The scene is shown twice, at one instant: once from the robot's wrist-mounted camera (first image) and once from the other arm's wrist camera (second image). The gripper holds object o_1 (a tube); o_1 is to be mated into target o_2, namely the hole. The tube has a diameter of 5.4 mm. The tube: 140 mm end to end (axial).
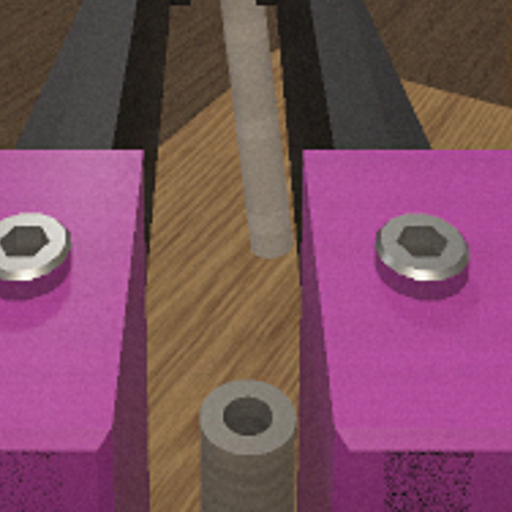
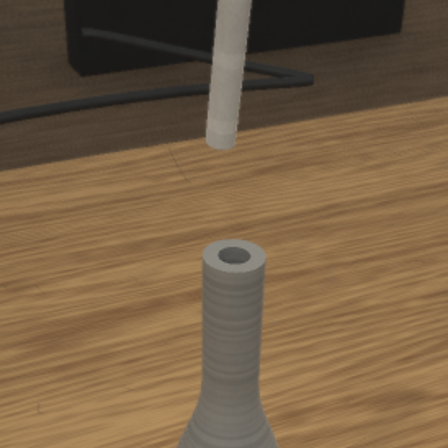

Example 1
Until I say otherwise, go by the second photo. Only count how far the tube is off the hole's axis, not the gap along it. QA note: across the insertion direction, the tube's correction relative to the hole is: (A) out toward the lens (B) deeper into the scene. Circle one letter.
A
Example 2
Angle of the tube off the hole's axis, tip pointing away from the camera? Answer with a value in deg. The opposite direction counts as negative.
6
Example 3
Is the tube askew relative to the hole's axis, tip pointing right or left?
left
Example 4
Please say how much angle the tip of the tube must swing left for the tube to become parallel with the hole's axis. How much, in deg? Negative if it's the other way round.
-4
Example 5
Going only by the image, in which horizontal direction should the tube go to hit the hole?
Rightward
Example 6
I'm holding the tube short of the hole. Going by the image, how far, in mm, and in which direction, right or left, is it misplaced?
3.1 mm, left
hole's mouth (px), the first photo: (247, 415)
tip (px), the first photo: (272, 245)
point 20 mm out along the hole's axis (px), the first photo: (248, 273)
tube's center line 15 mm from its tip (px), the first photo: (258, 132)
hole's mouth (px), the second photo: (234, 255)
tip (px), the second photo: (220, 141)
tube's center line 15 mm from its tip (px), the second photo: (228, 63)
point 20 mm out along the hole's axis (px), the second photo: (237, 159)
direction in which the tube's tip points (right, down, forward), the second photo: [-0.15, 0.64, 0.75]
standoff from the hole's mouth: 23.0 mm
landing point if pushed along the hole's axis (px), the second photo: (218, 253)
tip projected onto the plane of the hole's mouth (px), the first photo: (270, 409)
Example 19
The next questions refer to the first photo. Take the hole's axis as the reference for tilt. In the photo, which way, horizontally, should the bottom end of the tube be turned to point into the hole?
Left
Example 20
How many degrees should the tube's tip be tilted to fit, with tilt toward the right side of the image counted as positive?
-7°
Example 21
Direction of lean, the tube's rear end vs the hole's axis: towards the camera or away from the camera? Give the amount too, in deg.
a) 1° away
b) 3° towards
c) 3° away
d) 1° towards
c
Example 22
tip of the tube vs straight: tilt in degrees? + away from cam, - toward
-3°
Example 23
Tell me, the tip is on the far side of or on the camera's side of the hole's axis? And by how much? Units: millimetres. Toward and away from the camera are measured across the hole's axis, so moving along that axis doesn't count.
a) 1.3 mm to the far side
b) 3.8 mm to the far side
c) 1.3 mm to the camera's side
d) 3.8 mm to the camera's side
a
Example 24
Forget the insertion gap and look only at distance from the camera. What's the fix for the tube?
Move it toward the camera.
